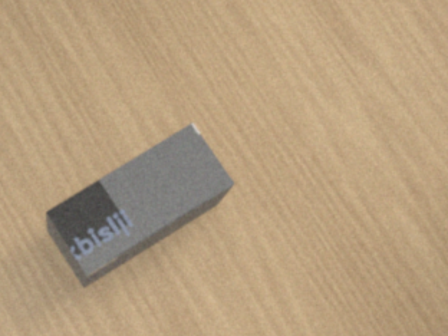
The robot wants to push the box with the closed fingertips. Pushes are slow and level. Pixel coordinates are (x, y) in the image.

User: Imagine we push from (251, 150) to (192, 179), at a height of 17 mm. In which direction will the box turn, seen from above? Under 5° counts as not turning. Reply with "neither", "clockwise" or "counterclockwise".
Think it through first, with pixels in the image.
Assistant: In the image, it goes mostly left.
The center of mass is at (136, 208).
The push's line passes through the center of mass.
Pushing left, through the center of mass, slides it with almost no turn.
Answer: neither
